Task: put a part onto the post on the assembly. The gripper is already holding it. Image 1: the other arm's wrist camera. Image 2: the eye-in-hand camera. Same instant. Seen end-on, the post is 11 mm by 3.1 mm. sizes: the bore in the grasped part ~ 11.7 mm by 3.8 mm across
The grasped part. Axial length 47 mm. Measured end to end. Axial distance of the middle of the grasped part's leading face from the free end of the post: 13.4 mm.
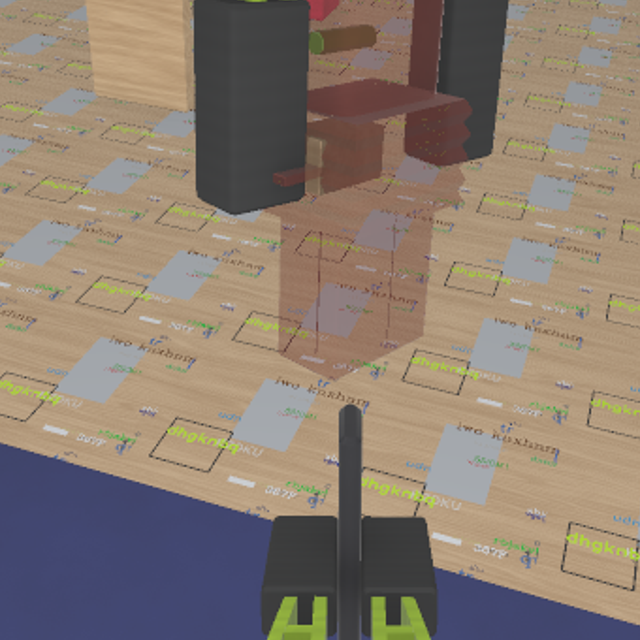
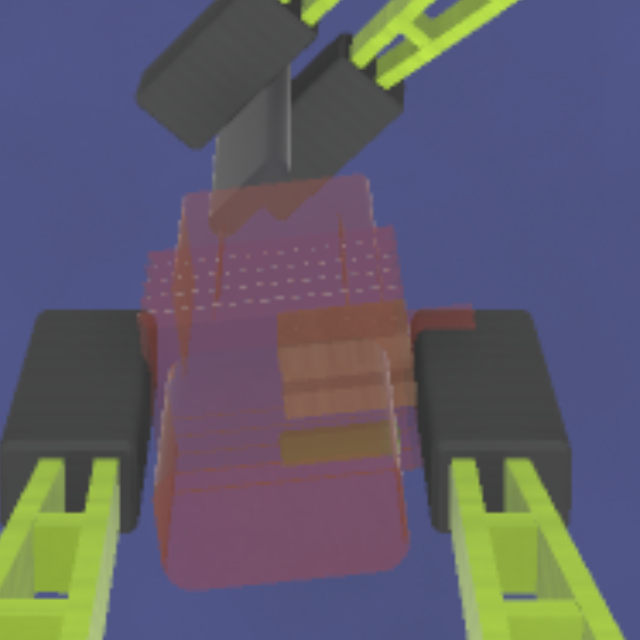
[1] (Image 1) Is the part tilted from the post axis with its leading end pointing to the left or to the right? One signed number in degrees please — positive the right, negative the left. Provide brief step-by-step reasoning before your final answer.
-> Leading end at [352, 345]
30 mm back along its center line: [365, 108]
If it were straight, that would be at [353, 105]
The difference has a component of 11.2 px to the right
At about 8.81 px/mm, that's 11.2 / 8.81 = 1.3 mm
Its back end leans asin(1.3 / 30) = 2° that way, so its leading end points to the left
Answer: -2

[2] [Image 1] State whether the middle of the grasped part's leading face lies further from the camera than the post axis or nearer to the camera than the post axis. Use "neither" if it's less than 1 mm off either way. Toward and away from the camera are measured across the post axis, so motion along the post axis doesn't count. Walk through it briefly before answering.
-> Image 1: leading end at [352, 345], post at [350, 420]
Image 2: leading end at [281, 229], post at [249, 201]
Let g be the gap along the axis, d the offset away from image 1's camera, and s the offset to the right in image 1
s ≈ 0.2 mm
In image 1 it looks 9.3 mm out along the axis: 0.88 g + 0.48 d = 9.3
In image 2 it looks 3.1 mm across the axis (right is positive): -0.63 d - 0.78 s = 3.1
Solving: g = 13.4 mm, d = -5.2 mm
Answer: nearer

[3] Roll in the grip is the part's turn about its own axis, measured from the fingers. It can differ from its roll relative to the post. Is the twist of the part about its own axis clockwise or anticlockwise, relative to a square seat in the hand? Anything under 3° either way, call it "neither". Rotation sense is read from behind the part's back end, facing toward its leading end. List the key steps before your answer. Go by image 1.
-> Across its leading end, its midline runs from [324, 332] to [381, 358]
Square in the fingers, that would run from [327, 331] to [378, 359]
So it's rolled about 7° anticlockwise
Answer: anticlockwise

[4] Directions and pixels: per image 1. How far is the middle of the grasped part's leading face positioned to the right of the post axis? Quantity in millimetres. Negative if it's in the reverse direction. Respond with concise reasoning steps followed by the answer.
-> Leading end at [352, 345], post at [350, 420]
Gap along the axis ≈ 13.4 mm
Pushed straight on, it lands at [351, 439]
Its miss has a component of 1.3 px to the right
Scale that way ≈ 7.56 px/mm
Offset = 1.3 / 7.56 = 0.2 mm
Answer: 0.2

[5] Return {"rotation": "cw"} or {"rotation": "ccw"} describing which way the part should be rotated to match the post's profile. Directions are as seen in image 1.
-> {"rotation": "ccw"}

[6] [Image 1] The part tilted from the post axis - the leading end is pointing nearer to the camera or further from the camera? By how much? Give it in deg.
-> further, 3°

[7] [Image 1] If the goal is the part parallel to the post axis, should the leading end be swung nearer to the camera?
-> yes
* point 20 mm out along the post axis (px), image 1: [351, 281]
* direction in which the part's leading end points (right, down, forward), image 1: [-0.05, 0.91, 0.40]
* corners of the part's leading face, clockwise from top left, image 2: [182, 192], [367, 171], [378, 267], [195, 286]
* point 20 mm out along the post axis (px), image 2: [244, 304]
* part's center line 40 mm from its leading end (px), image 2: [281, 463]
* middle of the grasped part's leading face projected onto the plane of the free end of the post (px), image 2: [281, 165]

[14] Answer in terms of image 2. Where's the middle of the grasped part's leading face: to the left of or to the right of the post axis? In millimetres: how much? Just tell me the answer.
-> right, 3.2 mm

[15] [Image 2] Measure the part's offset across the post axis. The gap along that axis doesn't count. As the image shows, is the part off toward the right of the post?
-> Yes
